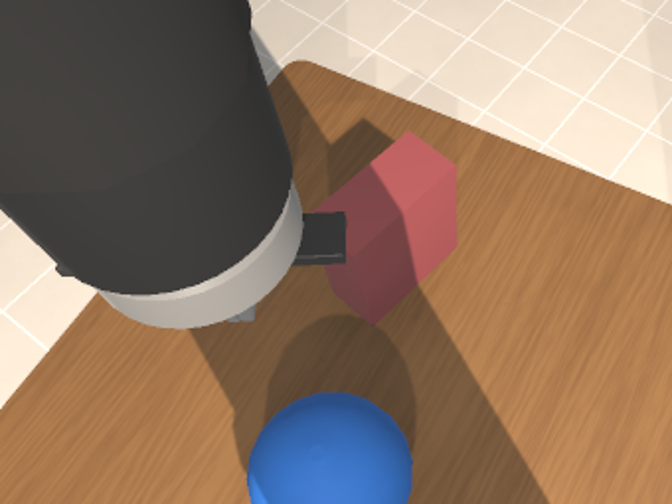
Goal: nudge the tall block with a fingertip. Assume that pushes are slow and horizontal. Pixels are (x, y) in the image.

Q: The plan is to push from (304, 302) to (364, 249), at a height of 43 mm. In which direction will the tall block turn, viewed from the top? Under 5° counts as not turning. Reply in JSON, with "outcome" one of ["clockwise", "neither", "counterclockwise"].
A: {"outcome": "neither"}
